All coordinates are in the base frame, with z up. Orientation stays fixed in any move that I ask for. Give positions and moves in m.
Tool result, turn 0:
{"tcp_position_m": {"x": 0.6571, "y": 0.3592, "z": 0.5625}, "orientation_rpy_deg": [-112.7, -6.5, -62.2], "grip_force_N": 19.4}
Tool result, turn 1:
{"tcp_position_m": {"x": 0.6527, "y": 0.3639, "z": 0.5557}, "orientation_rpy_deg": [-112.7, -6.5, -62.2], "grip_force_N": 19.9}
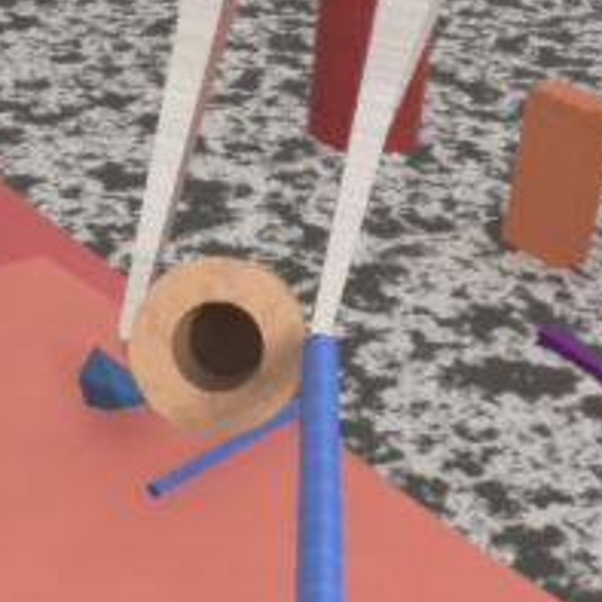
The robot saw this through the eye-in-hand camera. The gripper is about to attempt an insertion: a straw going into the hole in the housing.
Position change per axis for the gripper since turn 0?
{"x": -0.0044, "y": 0.0047, "z": -0.0068}
